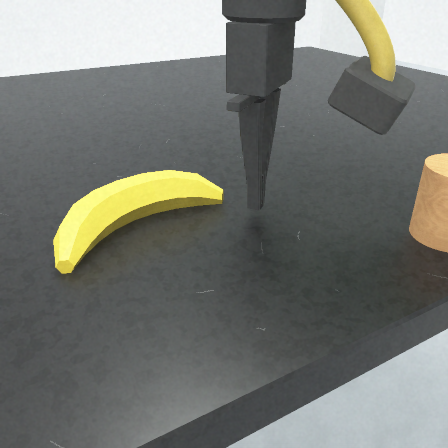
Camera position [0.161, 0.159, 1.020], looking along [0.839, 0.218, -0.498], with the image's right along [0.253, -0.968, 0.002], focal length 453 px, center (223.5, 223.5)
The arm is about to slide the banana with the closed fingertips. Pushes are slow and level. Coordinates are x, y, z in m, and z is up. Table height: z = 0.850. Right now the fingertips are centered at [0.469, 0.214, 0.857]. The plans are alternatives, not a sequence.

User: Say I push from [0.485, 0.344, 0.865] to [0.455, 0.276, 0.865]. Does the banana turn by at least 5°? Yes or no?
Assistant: Yes

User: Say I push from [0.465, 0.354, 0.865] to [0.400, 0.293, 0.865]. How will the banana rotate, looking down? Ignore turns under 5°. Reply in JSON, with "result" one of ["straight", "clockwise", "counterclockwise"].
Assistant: {"result": "counterclockwise"}
